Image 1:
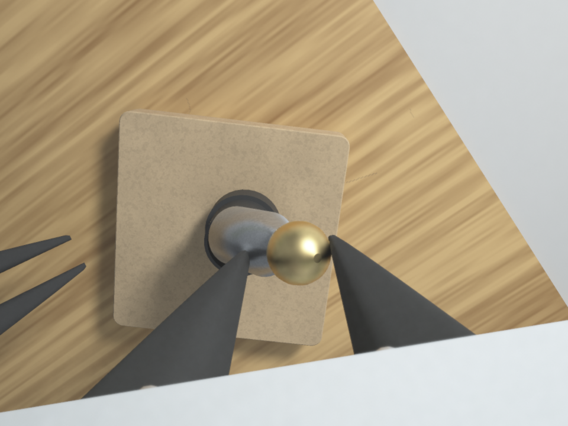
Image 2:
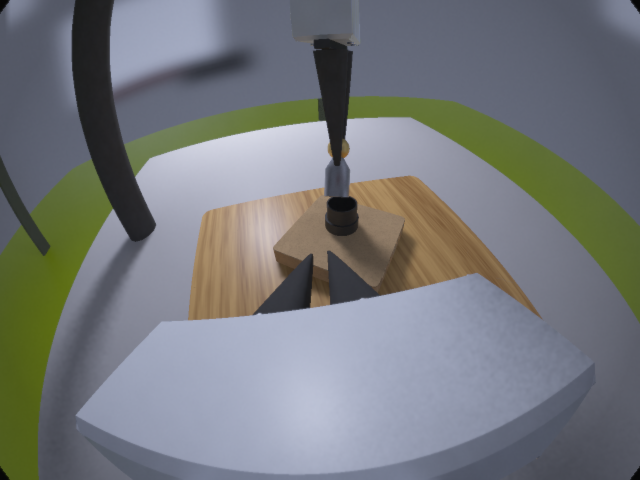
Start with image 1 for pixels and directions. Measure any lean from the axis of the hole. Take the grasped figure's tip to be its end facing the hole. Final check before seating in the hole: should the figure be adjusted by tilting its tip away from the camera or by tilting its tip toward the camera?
It should be adjusted by tilting its tip 19° toward the camera.
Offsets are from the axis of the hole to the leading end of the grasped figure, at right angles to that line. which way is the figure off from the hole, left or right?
left
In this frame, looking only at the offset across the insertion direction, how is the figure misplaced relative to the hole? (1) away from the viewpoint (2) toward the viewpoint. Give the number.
2
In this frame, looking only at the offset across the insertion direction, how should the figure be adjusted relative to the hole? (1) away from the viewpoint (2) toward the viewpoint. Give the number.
1
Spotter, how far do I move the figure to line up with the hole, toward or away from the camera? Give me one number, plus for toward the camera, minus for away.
-4.6 mm
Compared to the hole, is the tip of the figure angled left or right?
Left.
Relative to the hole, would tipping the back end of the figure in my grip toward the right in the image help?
No
